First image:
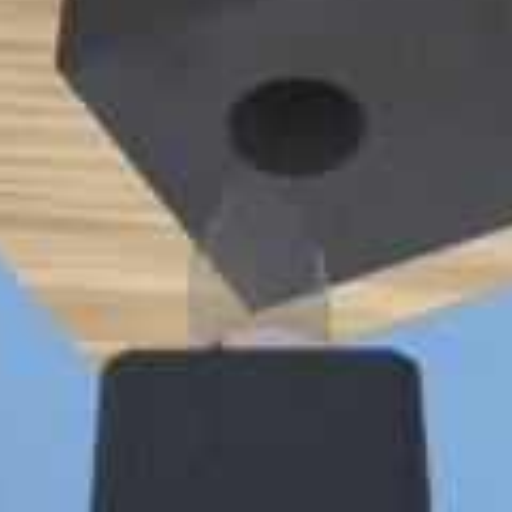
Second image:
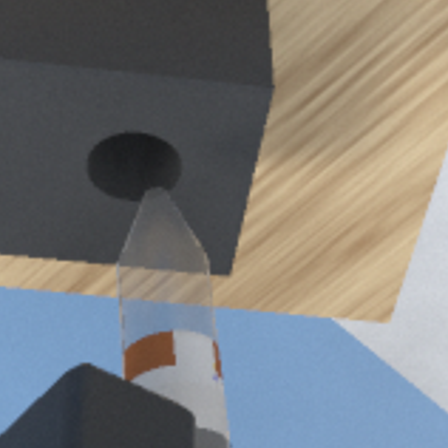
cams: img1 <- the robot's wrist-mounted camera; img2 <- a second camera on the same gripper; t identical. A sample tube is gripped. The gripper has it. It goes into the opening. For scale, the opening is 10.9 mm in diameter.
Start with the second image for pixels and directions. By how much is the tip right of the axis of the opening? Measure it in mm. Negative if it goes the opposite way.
2.5
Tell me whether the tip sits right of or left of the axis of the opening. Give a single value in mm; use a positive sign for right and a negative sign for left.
2.5
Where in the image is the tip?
[156, 194]
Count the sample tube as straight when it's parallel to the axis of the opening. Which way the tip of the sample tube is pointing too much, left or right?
It points too much to the left.
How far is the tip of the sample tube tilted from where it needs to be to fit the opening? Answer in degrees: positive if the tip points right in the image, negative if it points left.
-6°
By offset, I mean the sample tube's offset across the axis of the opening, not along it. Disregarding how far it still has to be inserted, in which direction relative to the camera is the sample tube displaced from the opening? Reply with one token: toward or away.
toward
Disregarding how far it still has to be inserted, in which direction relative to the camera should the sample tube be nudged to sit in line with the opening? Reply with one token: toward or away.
away
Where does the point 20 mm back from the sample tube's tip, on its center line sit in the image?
[171, 371]
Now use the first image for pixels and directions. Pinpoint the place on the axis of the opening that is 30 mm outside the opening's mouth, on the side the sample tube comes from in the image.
[303, 495]
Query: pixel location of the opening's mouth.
[296, 128]
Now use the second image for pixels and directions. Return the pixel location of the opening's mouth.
[134, 167]
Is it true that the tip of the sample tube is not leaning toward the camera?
No
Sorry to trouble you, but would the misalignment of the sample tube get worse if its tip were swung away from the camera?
No
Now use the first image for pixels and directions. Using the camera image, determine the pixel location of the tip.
[251, 185]
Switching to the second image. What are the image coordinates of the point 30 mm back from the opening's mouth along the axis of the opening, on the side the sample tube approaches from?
[122, 409]
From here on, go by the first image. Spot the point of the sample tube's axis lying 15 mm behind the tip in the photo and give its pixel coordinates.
[261, 340]
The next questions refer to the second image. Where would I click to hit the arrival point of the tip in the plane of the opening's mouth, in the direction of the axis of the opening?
[157, 152]
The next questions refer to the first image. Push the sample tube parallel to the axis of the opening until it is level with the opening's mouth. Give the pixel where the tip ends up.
[251, 121]
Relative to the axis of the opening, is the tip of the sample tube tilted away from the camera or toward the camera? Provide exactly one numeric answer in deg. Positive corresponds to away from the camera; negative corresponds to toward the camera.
9
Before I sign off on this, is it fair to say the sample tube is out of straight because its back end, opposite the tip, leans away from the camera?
No
